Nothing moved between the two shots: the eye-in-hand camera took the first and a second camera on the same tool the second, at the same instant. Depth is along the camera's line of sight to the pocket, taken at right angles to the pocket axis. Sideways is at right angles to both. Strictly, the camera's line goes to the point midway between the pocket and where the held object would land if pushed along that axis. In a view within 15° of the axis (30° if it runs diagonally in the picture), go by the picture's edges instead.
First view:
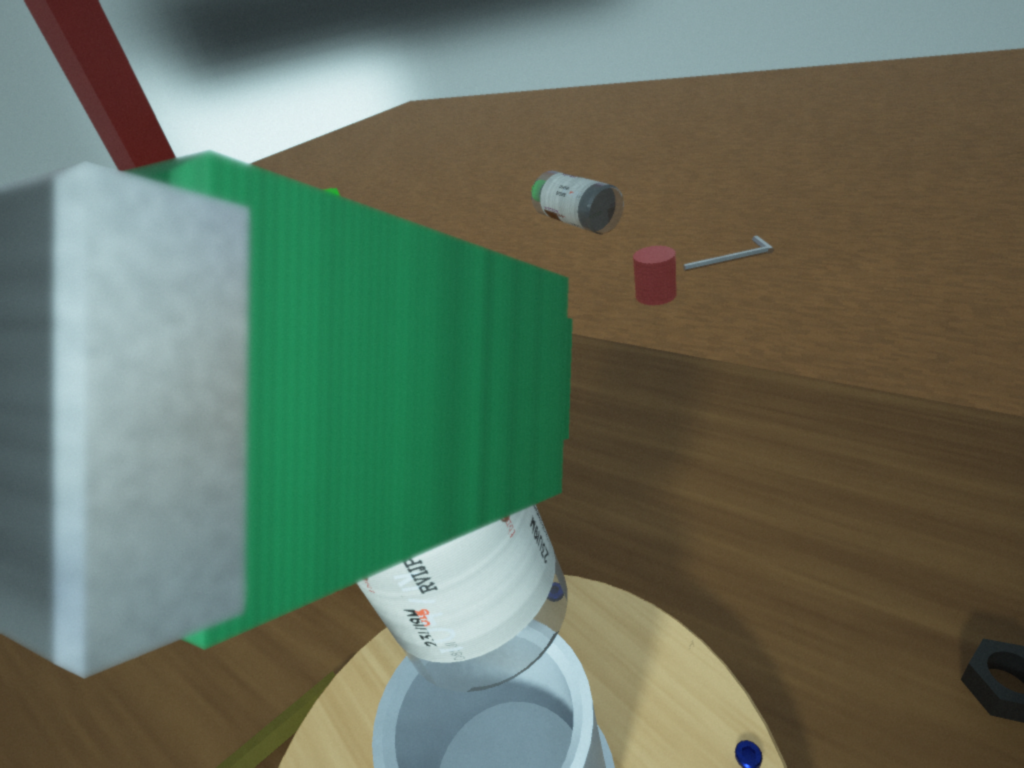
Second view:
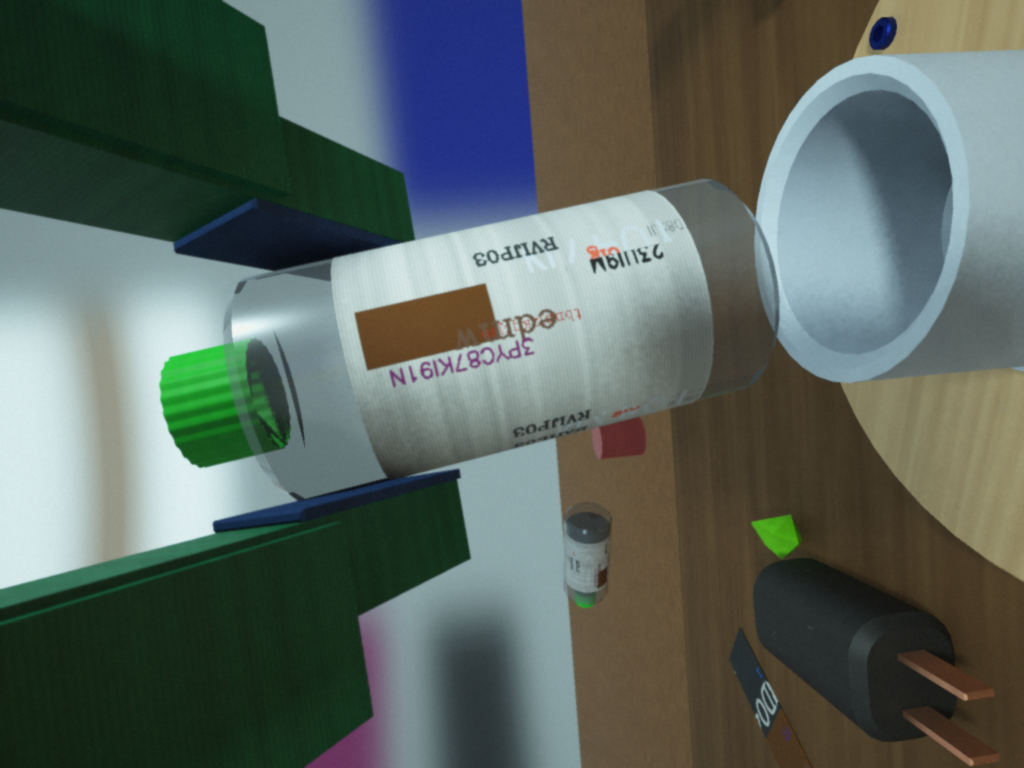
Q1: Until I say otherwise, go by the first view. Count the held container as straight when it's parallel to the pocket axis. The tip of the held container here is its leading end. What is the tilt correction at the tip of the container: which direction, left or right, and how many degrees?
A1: Left, 6°
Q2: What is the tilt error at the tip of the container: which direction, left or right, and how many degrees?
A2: Right, 6°
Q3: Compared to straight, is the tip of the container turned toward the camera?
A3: Yes
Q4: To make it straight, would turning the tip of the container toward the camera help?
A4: No
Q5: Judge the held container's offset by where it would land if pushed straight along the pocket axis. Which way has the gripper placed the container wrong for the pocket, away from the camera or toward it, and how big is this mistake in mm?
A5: Away from the camera, 12.6 mm.
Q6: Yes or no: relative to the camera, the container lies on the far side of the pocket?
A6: Yes
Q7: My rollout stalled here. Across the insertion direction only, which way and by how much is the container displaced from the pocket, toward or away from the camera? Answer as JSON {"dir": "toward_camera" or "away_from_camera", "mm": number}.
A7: {"dir": "away_from_camera", "mm": 12.6}
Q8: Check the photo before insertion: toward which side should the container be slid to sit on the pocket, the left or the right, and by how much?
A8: The left, 8.6 mm
